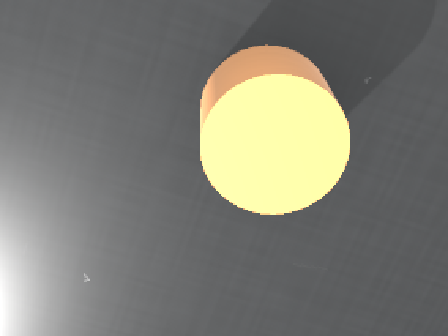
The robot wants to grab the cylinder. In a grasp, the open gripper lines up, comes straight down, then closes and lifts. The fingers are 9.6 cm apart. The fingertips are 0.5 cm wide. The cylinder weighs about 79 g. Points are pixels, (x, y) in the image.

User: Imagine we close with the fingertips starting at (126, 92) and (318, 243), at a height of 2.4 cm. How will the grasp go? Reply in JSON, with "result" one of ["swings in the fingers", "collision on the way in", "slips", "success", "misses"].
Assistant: {"result": "slips"}
